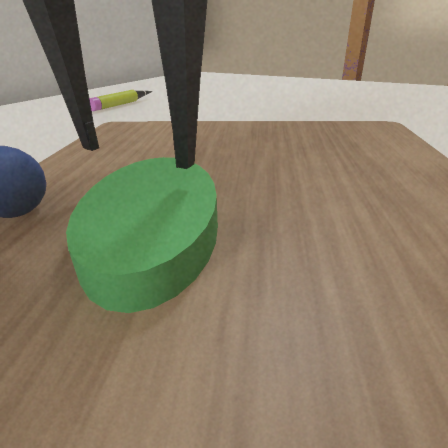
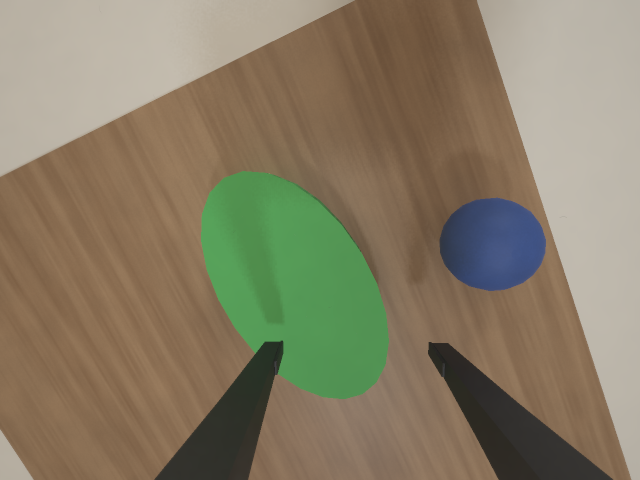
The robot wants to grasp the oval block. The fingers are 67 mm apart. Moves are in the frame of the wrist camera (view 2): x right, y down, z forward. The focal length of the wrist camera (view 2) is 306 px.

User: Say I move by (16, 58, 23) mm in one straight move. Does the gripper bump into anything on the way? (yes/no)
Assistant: no

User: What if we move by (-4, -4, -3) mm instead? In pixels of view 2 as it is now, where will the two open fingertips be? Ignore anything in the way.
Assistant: (274, 340) and (422, 341)
